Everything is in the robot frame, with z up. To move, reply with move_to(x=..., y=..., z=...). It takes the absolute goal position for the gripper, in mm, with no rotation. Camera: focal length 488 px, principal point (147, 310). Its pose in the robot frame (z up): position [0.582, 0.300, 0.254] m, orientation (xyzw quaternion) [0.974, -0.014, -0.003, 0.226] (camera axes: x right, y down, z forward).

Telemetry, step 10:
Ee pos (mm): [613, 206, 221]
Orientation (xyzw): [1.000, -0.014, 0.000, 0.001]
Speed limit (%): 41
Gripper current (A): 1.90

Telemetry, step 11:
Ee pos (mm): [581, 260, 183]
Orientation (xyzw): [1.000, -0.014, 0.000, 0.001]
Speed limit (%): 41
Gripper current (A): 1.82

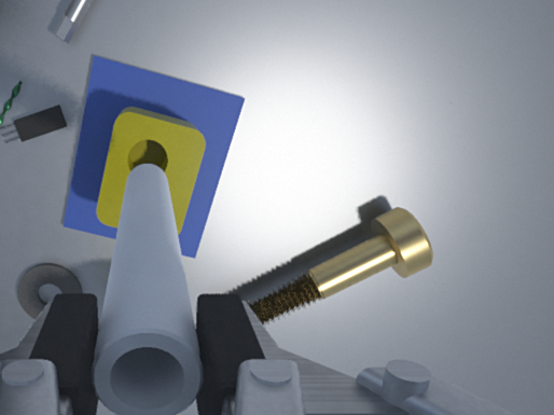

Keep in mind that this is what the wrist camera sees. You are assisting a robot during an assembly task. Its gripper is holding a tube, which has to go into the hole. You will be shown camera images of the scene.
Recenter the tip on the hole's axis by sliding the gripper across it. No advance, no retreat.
move_to(x=581, y=261, z=183)
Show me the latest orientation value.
[1.000, -0.014, 0.000, 0.001]
